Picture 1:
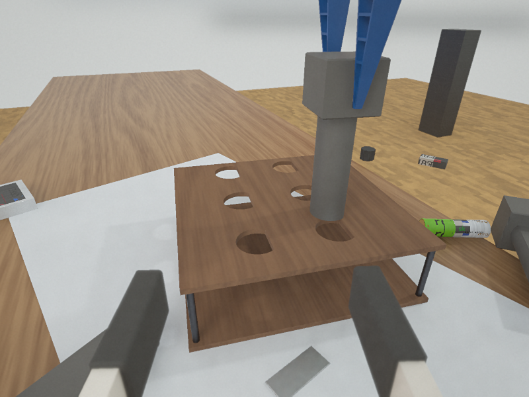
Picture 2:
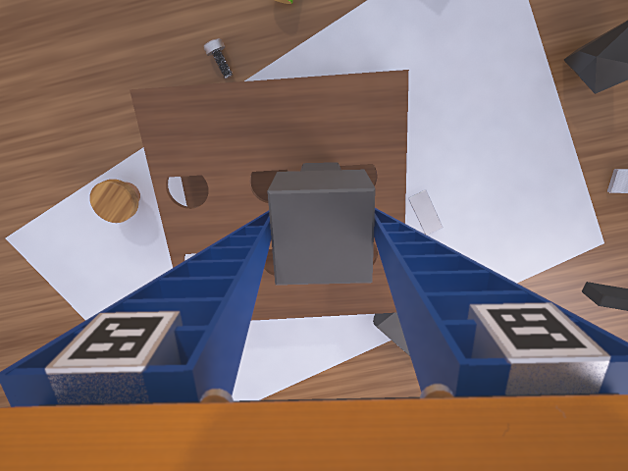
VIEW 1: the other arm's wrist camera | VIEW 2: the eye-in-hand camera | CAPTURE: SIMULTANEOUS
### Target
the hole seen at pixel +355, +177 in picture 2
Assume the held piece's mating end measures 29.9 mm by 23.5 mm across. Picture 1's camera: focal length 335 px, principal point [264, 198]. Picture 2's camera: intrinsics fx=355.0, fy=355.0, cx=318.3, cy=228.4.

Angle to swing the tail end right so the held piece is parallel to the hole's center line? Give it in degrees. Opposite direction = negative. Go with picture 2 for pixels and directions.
0.0
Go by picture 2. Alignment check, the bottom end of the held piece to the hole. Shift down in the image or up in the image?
Down
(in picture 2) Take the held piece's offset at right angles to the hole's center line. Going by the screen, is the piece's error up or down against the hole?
The error is up on the screen.
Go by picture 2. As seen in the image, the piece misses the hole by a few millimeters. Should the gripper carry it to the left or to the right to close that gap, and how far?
To the right, 25 mm
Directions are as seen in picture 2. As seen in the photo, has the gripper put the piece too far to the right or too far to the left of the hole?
It has put it too far to the left.
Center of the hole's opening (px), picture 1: [335, 229]
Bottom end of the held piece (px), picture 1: [327, 211]
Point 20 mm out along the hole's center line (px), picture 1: [338, 206]
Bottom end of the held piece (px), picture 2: [320, 174]
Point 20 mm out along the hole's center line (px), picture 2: [358, 184]
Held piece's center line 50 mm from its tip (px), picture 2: [321, 193]
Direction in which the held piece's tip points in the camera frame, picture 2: [0.00, -0.36, 0.93]
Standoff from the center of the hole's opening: 1 mm
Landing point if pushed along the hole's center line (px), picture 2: [320, 174]
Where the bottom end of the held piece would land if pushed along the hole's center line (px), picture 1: [327, 212]
